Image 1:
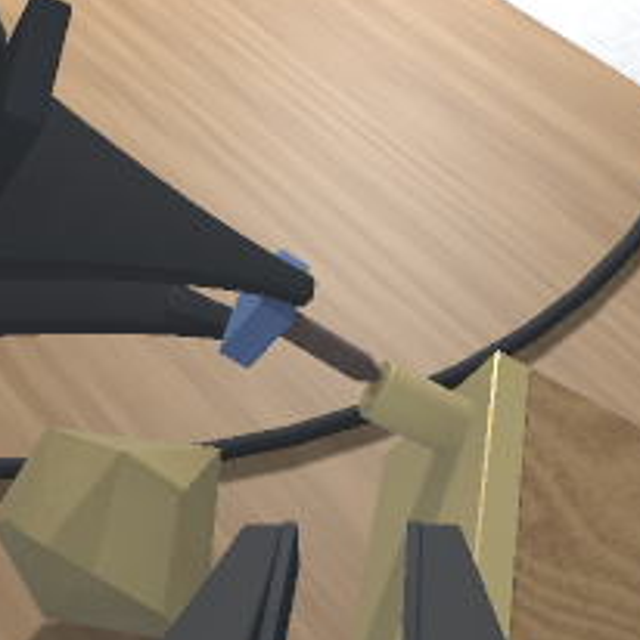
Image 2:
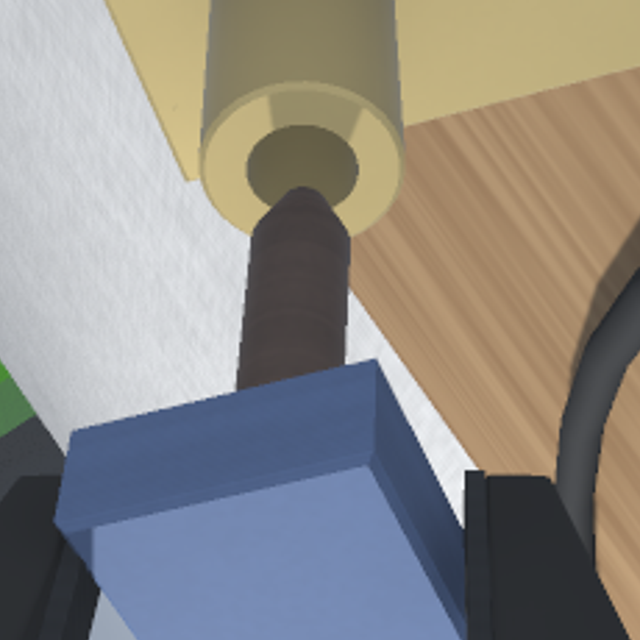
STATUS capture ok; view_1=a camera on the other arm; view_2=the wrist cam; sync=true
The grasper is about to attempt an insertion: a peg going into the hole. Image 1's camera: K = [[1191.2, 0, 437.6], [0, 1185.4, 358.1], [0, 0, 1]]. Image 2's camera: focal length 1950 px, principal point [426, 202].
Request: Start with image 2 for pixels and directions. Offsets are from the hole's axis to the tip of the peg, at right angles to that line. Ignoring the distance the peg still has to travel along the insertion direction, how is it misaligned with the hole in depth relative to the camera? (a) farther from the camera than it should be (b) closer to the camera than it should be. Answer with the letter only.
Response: a

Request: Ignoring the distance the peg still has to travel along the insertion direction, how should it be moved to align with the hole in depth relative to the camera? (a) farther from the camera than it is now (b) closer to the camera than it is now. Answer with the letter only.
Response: b

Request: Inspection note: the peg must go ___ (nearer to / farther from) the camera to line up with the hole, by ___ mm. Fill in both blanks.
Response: Nearer to, 3 mm

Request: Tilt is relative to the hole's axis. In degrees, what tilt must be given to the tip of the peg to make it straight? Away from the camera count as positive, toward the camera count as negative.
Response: +3°

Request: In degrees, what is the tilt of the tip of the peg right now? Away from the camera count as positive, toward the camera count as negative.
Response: -3°

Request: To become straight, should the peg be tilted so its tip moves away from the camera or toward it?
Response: It should be tilted so its tip moves away from the camera.

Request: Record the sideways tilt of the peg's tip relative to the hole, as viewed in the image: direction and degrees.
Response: Right, 3°

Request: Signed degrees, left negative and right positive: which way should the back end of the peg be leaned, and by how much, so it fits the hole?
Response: +3°

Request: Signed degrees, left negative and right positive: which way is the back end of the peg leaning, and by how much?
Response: -3°
